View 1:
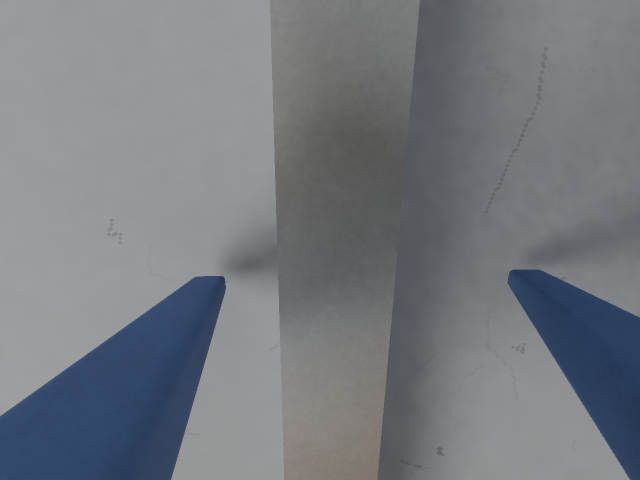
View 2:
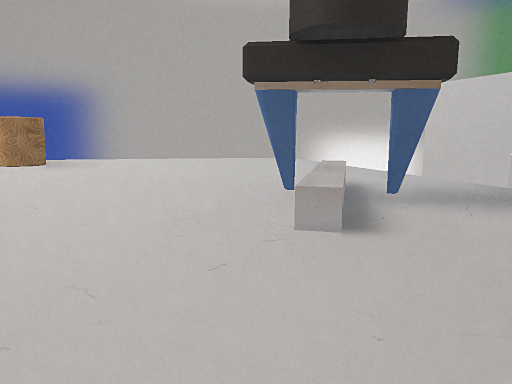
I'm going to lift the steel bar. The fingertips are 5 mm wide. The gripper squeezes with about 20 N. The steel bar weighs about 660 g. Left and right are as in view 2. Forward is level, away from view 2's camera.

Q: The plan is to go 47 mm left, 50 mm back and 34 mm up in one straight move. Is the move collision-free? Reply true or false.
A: true
